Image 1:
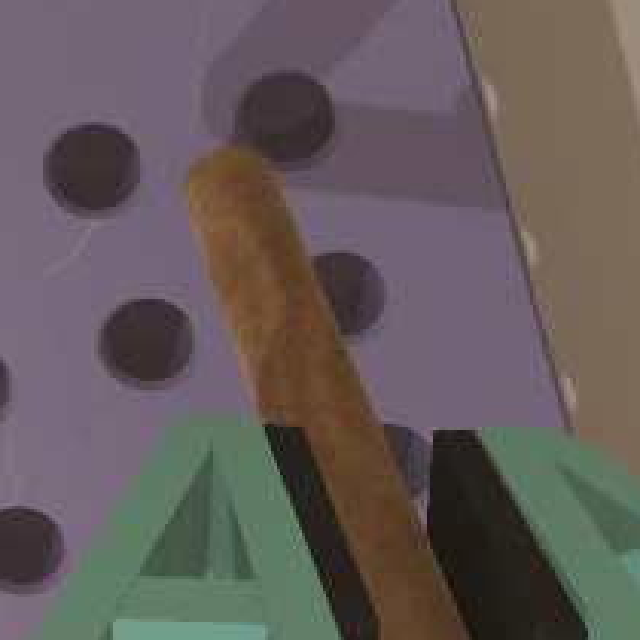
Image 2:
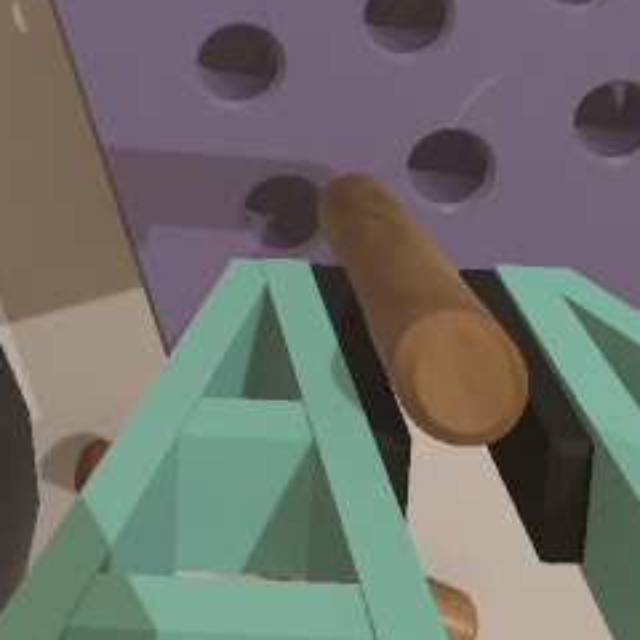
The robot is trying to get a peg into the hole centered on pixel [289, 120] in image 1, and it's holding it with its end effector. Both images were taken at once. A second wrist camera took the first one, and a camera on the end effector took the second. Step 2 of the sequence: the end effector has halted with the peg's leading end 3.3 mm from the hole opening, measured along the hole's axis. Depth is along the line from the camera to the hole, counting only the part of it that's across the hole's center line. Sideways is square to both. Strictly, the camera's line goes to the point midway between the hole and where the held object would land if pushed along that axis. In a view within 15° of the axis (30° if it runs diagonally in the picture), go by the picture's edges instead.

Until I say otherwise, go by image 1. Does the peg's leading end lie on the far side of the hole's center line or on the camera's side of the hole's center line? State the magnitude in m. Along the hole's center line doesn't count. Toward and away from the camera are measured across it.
Far side, 0.0005 m

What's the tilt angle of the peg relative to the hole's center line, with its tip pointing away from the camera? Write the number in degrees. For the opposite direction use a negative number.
-22.0

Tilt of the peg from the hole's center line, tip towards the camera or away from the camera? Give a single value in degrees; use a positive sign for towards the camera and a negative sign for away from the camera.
+22.0

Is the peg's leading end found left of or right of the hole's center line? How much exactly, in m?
Left, 0.0051 m

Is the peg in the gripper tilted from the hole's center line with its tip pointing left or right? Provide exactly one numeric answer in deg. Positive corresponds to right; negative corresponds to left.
-0.9

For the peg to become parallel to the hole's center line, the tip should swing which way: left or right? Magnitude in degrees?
Right, 0.9°
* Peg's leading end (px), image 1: (223, 173)
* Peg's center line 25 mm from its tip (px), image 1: (360, 531)
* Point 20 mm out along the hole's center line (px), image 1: (356, 266)
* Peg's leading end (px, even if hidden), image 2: (357, 211)
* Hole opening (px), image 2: (284, 216)
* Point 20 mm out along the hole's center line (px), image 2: (355, 390)
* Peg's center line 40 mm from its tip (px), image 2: (457, 374)
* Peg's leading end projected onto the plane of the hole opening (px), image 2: (345, 188)
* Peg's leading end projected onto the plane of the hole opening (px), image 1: (216, 152)

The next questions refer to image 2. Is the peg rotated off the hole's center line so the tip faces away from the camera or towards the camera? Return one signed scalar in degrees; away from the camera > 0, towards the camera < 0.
+22.0

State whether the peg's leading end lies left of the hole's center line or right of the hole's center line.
Right

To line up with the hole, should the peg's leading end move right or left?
Left
